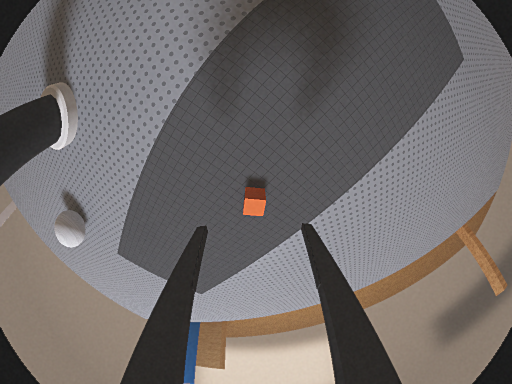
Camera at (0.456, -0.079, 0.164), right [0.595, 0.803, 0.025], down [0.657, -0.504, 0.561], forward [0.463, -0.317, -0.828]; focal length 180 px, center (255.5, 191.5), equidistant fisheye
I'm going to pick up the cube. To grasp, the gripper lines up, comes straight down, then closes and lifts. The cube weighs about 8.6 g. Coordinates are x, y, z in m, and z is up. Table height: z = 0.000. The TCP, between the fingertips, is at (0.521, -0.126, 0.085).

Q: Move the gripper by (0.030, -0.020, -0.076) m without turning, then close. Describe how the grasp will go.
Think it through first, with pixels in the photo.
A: Open fingertips: (227, 201) and (282, 199)
Their height above the table: 0.008 m
Way in: clear.
The fingers overlap it by 0.013 m from their tips.
Width at the pads: 0.021 m
Once gripped, the pads press on it about 5° from head-on.
Weight: about 8.6 g
Center of mass: (254, 201), 0.001 m horizontally from the middle of where it's gripped
The pads can hold that.
Answer: It's held firmly, and lifts cleanly.
